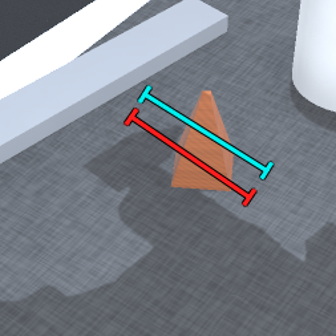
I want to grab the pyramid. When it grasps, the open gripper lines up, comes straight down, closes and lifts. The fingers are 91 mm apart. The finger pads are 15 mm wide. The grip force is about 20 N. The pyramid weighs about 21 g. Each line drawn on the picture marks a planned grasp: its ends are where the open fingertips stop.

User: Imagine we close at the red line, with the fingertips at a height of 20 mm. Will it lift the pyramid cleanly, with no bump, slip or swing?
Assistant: No
